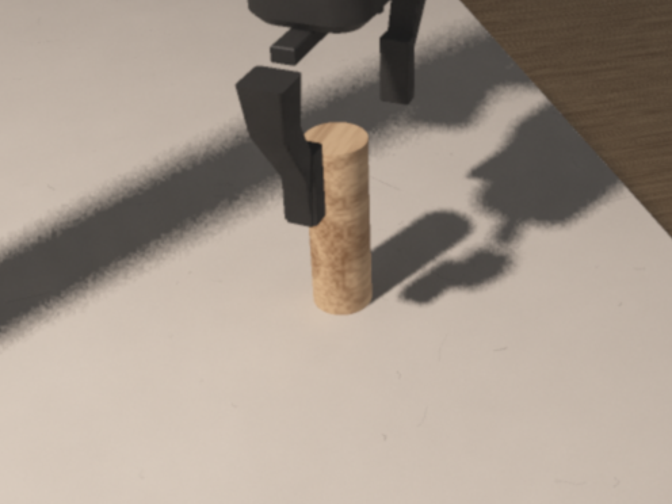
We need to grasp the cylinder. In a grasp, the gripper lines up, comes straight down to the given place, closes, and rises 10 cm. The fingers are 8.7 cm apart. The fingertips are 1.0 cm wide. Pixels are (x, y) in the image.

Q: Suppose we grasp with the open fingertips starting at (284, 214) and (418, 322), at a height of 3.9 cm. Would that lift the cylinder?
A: No
